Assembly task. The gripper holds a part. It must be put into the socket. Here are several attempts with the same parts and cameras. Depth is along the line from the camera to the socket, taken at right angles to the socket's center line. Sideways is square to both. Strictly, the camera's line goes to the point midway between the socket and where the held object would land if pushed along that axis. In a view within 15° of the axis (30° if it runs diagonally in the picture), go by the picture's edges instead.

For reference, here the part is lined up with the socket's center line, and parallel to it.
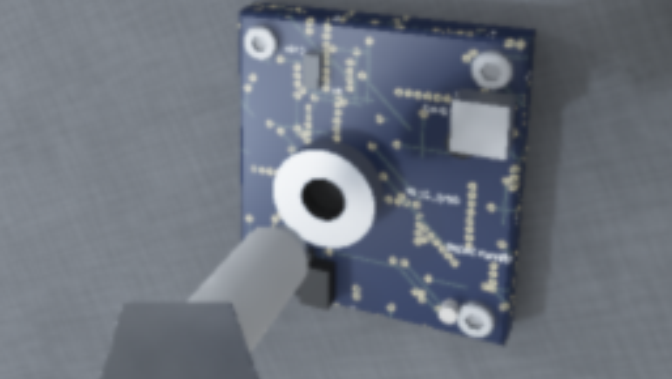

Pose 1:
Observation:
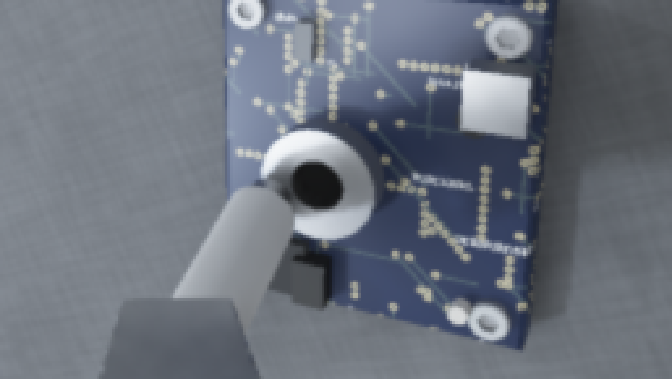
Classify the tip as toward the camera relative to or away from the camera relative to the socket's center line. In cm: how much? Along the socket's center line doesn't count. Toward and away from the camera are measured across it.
Away, 0.69 cm

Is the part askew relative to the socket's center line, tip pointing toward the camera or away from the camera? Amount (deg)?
Toward, 7°

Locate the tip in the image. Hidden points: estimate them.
(271, 197)

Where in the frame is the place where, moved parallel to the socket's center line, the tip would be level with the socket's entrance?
(275, 192)

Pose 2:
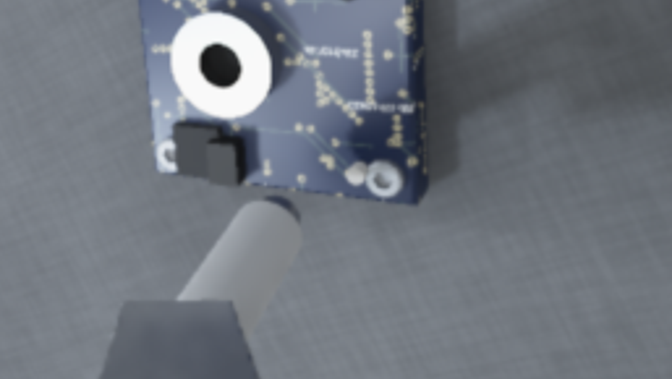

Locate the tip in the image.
(279, 214)

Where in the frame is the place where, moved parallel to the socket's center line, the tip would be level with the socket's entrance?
(301, 189)

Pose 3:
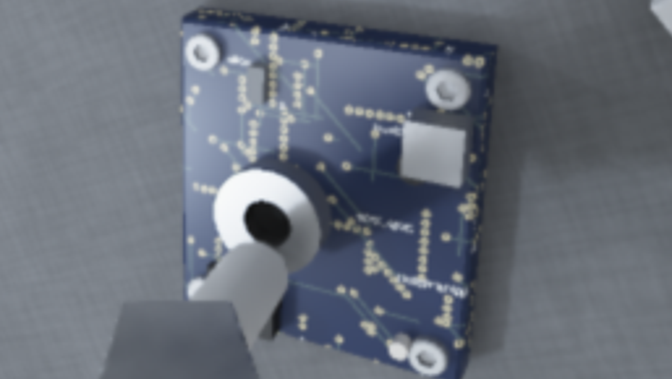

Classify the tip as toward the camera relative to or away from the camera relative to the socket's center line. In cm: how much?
Away, 0.61 cm

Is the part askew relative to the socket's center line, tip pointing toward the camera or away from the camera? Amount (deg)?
Away, 8°

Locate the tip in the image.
(263, 261)

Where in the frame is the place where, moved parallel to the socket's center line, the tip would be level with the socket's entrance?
(265, 259)

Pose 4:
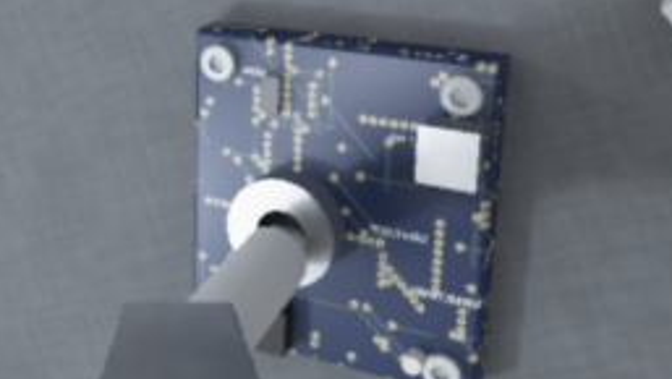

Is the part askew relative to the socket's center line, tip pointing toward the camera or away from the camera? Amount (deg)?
Toward, 3°

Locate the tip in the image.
(285, 245)

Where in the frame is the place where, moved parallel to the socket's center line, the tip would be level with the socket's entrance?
(288, 242)

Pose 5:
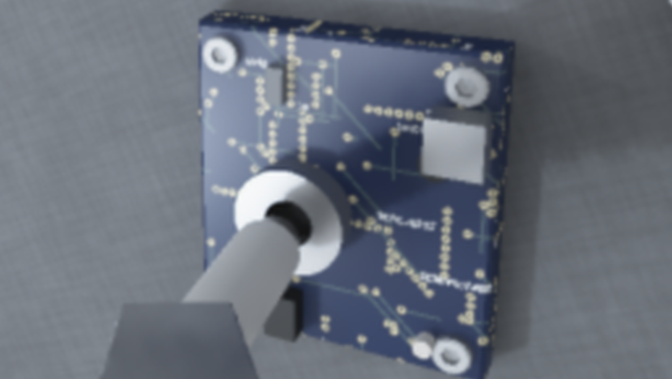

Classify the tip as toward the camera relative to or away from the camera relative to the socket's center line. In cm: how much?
Away, 0.13 cm

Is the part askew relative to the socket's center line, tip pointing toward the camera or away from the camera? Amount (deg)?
0°

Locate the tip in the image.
(277, 236)

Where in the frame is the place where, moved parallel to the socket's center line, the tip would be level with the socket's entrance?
(283, 228)

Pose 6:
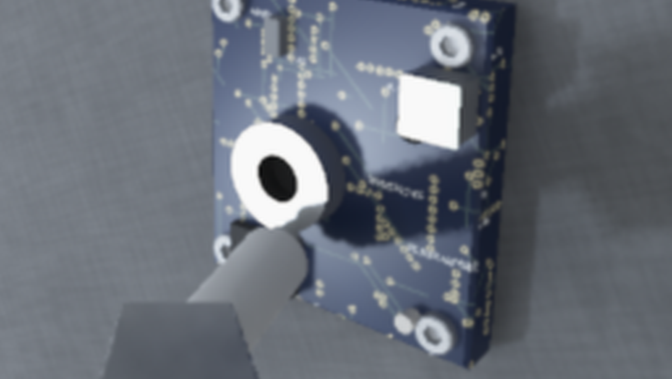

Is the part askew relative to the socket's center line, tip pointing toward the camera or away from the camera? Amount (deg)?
Away, 10°

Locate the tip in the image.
(285, 245)

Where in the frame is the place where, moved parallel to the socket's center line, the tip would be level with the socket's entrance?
(289, 242)
